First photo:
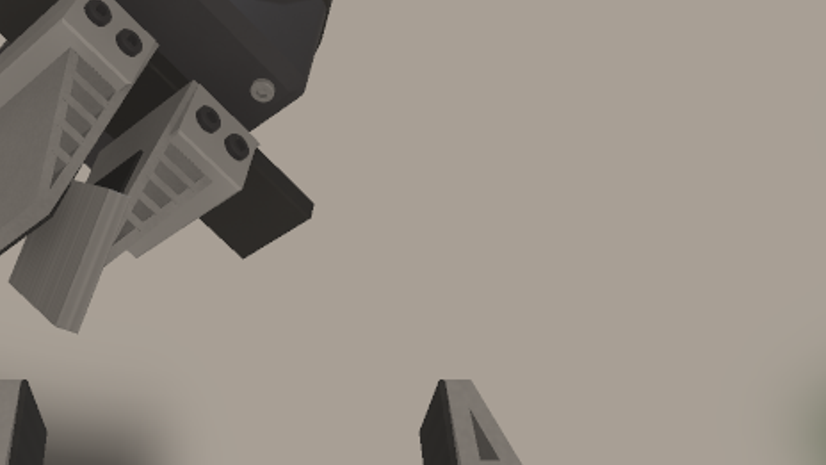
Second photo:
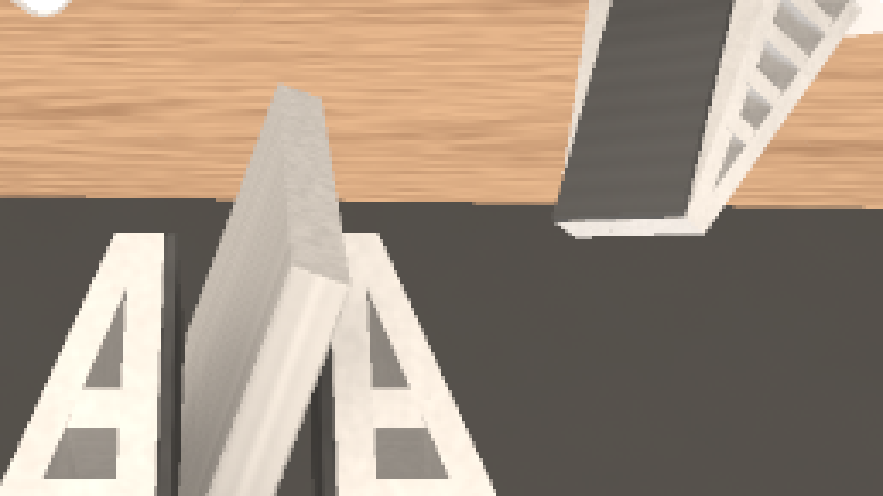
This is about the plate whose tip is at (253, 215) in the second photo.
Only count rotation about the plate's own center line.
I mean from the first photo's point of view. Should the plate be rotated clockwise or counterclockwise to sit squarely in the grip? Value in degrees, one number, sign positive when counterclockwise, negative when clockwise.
-20
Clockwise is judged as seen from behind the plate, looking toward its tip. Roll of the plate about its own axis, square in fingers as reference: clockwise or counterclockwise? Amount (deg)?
clockwise, 20°
